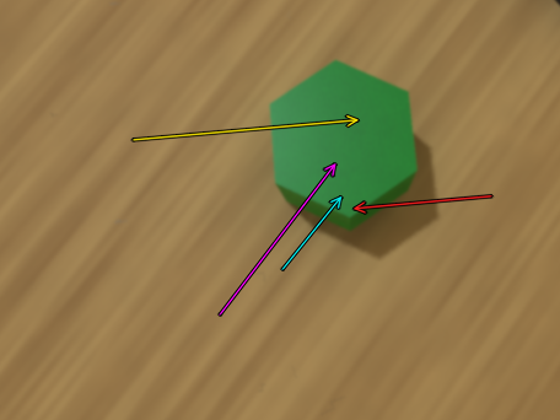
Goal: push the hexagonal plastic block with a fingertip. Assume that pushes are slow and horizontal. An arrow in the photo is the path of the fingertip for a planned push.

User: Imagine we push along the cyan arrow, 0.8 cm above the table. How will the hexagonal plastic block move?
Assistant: It slides, and turns counterclockwise by about 15° (seen from above).

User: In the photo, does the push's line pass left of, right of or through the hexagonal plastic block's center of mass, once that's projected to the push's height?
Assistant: Right of it

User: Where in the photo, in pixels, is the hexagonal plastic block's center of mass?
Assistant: [343, 150]

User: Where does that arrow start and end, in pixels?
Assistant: From [282, 269] to [340, 197]
